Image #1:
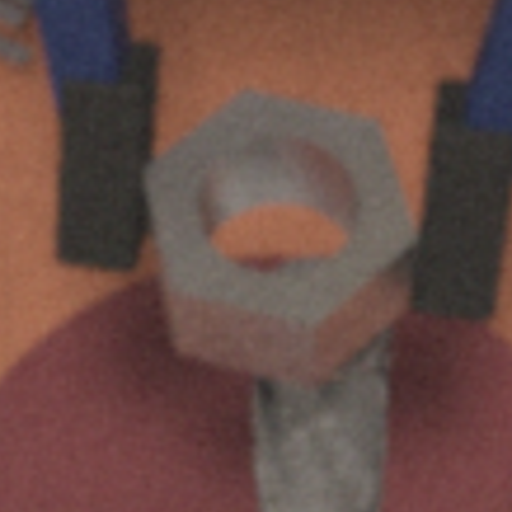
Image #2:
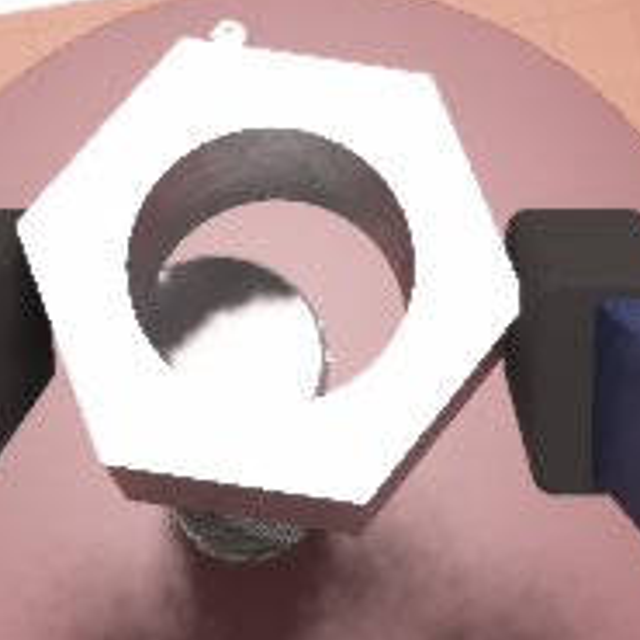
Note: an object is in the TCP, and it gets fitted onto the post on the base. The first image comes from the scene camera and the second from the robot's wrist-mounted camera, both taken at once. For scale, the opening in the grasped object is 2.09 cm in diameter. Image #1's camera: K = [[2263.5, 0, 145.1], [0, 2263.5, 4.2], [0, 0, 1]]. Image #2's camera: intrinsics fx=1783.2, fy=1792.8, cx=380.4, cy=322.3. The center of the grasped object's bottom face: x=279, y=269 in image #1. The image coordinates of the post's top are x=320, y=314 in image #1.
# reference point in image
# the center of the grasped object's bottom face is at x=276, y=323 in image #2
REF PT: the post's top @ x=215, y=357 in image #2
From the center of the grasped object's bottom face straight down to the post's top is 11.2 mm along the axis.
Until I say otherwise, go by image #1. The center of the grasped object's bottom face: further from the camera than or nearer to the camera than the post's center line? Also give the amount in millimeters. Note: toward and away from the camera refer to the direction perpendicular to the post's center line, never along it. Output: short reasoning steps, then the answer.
Image #1: lower end at x=279, y=269, post at x=320, y=314
Image #2: lower end at x=276, y=323, post at x=215, y=357
Let g be the gap along the axis, d the offset away from image #1's camera, and s the offset to the right in image #1
s ≈ -5.5 mm
In image #1 it looks 5.8 mm out along the axis: 0.48 g + 0.88 d + 0.02 s = 5.8
In image #2 it looks 1.5 mm out along the axis: 0.24 g - 0.96 d + 0.11 s = 1.5
Solving: g = 11.2 mm, d = 0.6 mm
Answer: Further, 0.6 mm
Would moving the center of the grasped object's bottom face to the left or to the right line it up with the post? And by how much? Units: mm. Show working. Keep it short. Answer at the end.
Lower end at x=279, y=269, post at x=320, y=314
Gap along the axis ≈ 11.2 mm
Pushed straight on, it lands at x=280, y=310
Its miss has a component of 40.0 px to the left
Scale that way ≈ 7.24 px/mm
Offset = 40.0 / 7.24 = 5.5 mm
Answer: Right, 5.5 mm
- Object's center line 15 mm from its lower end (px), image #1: x=278, y=211
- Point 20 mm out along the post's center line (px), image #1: x=321, y=240
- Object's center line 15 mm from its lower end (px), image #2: x=271, y=271
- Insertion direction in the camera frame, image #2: [-0.03, 0.26, 0.97]
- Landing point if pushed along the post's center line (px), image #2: x=280, y=356
